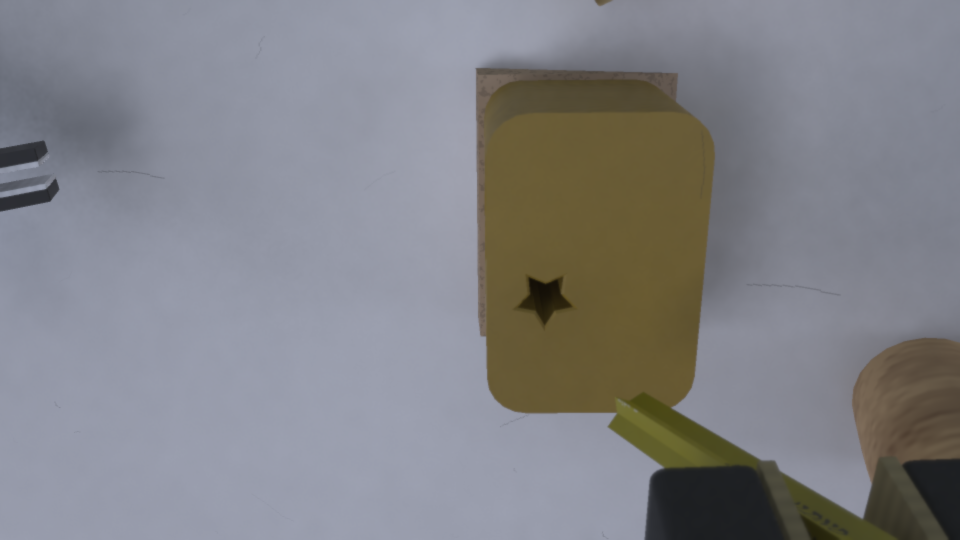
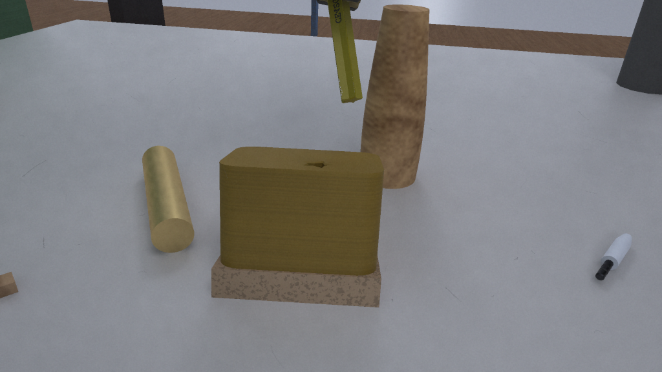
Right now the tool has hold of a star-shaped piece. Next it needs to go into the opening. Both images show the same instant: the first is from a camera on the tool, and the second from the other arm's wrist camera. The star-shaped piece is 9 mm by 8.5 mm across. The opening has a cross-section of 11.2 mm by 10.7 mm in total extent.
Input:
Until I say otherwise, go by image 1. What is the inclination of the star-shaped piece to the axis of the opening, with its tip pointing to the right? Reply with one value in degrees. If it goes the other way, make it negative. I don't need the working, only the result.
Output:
-20

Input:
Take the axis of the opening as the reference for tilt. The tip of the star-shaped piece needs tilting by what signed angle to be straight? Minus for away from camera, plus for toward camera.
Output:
+6°

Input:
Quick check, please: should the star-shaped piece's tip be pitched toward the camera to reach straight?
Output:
Yes

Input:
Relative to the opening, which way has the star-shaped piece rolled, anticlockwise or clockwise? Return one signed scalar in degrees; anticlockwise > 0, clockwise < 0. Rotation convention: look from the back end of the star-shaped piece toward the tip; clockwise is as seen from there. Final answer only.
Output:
2

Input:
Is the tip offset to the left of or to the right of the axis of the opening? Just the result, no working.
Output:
Right

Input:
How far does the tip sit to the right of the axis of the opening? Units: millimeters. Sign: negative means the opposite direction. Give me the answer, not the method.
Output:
9.6

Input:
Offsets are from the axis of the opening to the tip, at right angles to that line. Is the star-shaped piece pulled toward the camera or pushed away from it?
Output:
pushed

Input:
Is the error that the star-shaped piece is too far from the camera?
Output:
Yes
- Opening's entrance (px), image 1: [545, 299]
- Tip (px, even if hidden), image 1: [628, 414]
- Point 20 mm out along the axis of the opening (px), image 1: [554, 343]
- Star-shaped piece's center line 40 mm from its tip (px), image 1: [771, 506]
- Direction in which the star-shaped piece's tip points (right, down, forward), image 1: [-0.31, -0.15, 0.94]
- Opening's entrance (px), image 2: [317, 164]
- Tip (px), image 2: [351, 100]
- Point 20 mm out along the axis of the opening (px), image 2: [319, 112]
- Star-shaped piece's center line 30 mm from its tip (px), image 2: [341, 28]
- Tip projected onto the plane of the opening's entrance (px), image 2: [347, 159]
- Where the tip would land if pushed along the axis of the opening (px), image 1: [609, 353]
